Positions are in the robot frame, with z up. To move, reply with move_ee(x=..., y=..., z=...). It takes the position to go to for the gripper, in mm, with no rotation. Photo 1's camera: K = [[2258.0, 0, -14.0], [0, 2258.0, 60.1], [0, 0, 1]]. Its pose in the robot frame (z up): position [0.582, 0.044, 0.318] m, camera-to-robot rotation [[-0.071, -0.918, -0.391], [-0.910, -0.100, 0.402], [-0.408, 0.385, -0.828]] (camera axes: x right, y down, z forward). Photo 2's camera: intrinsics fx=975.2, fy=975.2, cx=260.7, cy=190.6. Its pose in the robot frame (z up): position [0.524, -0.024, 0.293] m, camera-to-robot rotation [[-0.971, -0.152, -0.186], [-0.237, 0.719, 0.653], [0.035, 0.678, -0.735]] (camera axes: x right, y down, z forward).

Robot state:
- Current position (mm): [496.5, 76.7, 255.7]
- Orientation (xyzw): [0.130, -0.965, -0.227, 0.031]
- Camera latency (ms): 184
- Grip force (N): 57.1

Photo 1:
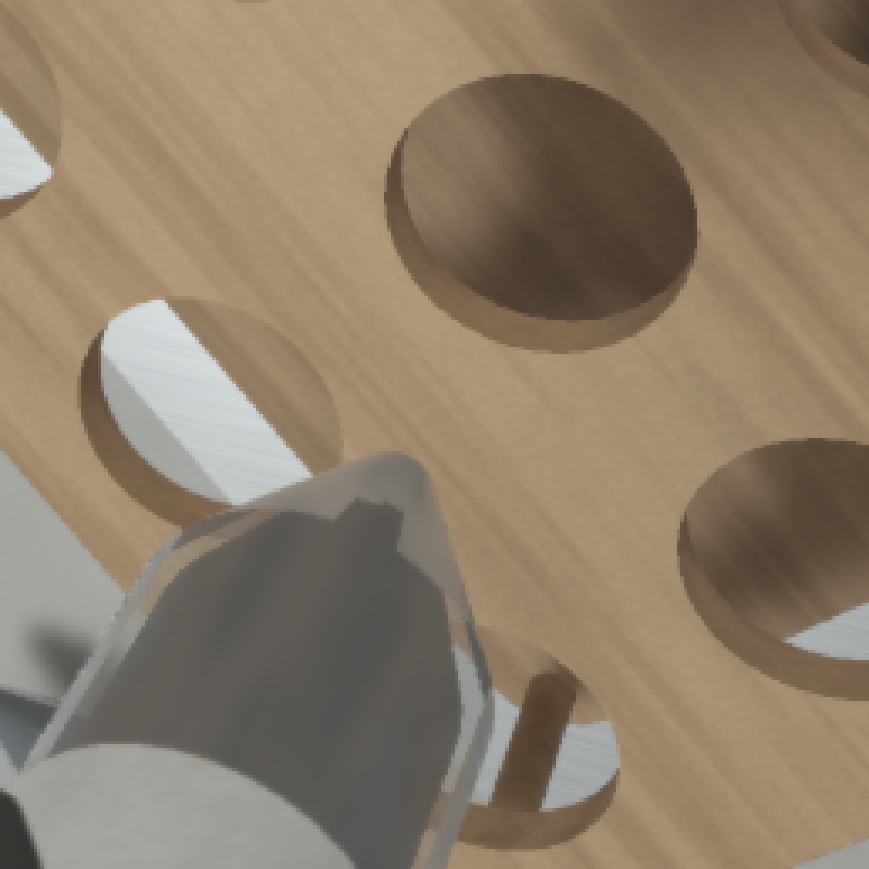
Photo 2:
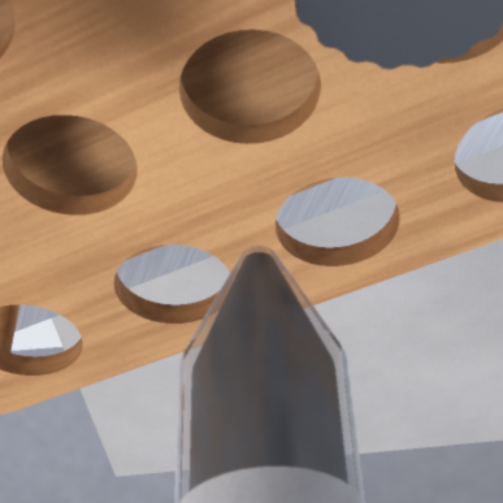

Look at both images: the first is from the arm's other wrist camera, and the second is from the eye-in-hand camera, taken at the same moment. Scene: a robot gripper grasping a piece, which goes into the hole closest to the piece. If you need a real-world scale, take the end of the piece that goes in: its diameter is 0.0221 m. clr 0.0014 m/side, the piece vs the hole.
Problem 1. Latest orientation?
[0.130, -0.965, -0.227, 0.031]
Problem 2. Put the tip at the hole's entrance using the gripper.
move_ee(x=497.0, y=75.5, z=216.2)
